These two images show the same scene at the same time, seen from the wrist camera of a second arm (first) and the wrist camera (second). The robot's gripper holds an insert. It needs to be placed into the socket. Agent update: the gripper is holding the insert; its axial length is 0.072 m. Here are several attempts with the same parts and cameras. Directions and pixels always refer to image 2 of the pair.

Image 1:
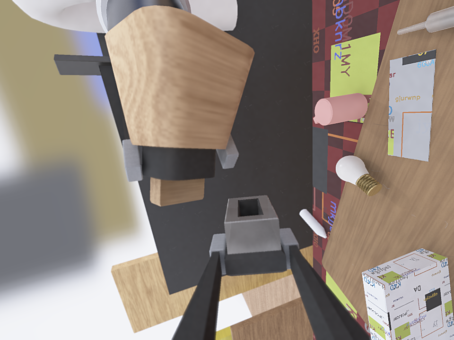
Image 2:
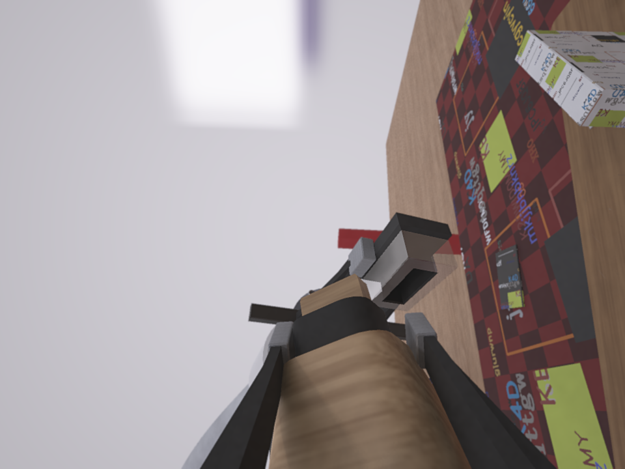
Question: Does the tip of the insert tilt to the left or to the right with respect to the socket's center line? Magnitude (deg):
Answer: 9° left
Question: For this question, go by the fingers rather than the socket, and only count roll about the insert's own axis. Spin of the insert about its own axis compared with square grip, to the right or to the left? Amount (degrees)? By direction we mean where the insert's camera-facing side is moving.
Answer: 25° left

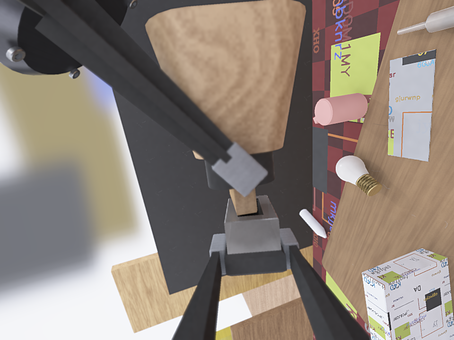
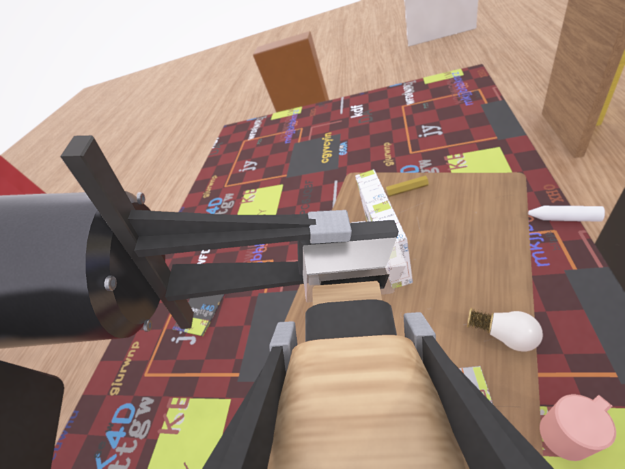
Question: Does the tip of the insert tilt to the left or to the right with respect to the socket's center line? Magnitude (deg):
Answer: 6° right
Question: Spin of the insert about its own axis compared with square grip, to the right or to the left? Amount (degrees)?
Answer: 0°

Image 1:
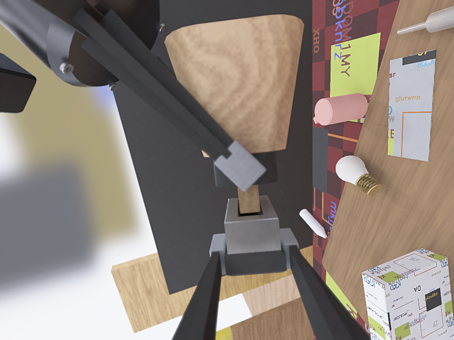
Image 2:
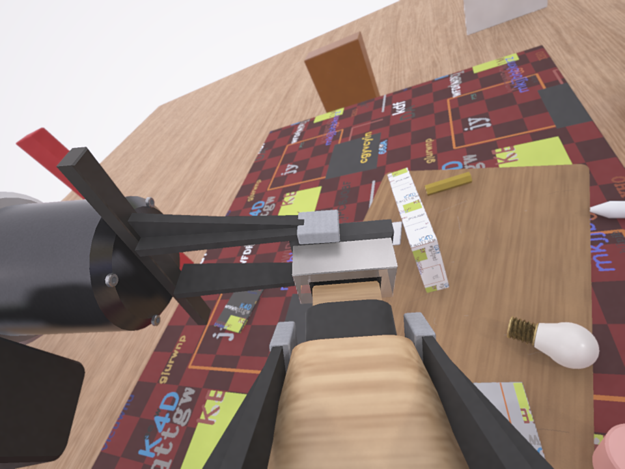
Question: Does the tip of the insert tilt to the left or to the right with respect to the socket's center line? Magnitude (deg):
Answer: 0°
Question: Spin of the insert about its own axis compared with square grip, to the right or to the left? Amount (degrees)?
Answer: 0°

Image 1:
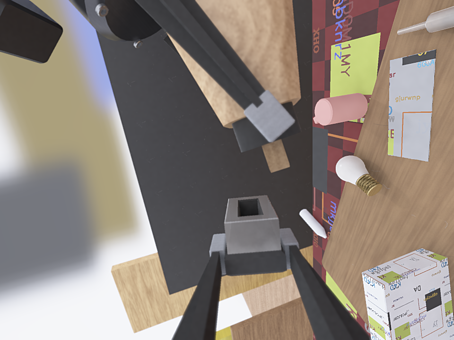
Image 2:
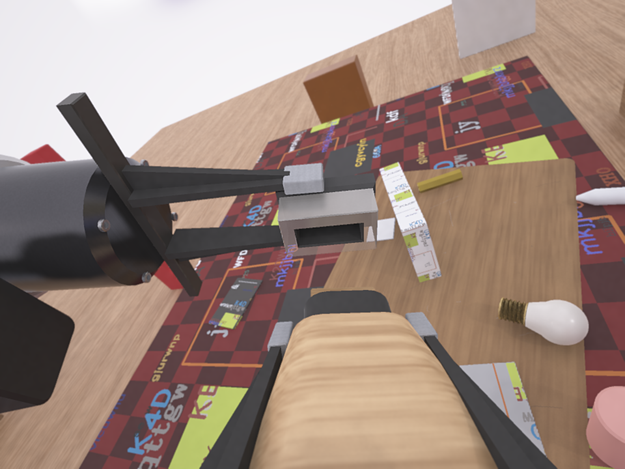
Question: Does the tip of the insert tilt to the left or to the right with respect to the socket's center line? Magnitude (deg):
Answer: 2° left
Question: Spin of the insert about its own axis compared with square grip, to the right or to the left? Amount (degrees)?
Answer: 6° right
